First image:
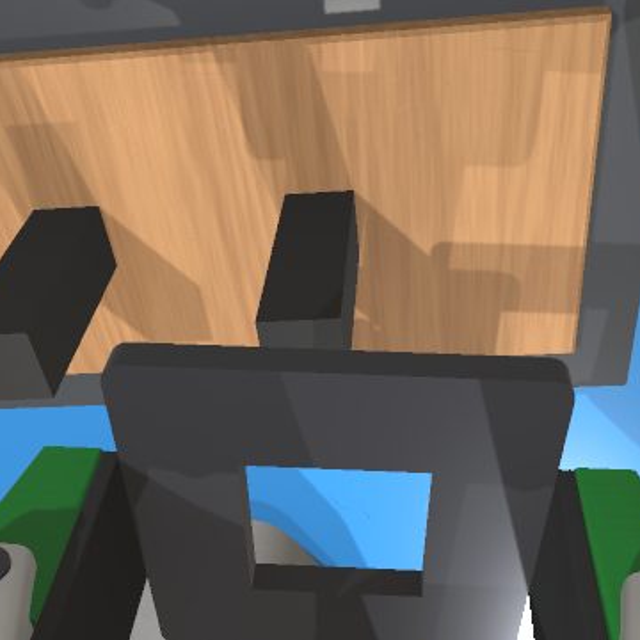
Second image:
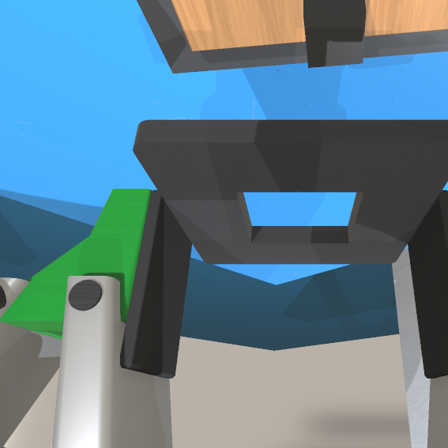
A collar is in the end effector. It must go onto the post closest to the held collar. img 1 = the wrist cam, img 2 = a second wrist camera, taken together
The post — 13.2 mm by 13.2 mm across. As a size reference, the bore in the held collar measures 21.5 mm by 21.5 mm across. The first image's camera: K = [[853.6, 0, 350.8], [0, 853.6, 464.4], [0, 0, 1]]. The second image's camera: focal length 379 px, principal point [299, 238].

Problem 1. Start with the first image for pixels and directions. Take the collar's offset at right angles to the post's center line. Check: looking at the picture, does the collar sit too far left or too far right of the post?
Too far right

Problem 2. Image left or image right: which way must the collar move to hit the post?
Image left

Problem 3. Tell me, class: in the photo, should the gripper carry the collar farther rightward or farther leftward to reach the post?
It should carry it farther leftward.

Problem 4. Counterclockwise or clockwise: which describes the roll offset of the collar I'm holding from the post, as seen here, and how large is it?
Clockwise, 6°.

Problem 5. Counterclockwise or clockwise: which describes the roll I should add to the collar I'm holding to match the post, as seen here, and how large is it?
Counterclockwise, 6°.

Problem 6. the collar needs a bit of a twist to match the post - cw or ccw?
ccw

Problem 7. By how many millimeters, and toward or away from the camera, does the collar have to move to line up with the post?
6.5 mm away from the camera.

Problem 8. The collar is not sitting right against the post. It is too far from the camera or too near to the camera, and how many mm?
Too near to the camera, by 6.5 mm.
